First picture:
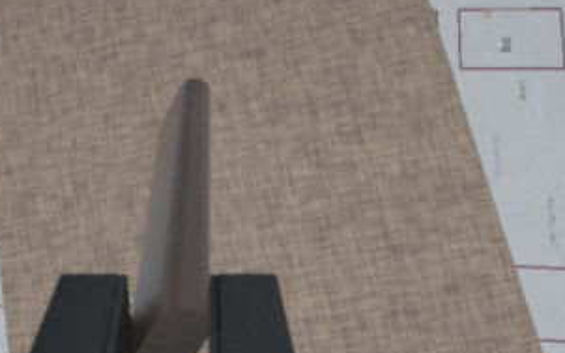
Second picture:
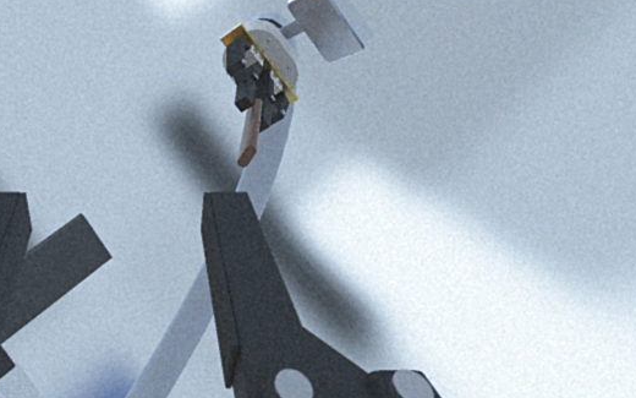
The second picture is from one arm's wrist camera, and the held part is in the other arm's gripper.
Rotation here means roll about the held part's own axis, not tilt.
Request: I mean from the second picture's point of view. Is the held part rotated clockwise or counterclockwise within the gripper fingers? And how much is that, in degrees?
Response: 26 degrees counterclockwise
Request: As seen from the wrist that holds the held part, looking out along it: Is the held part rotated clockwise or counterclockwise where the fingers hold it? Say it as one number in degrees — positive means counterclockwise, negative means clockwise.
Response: -26
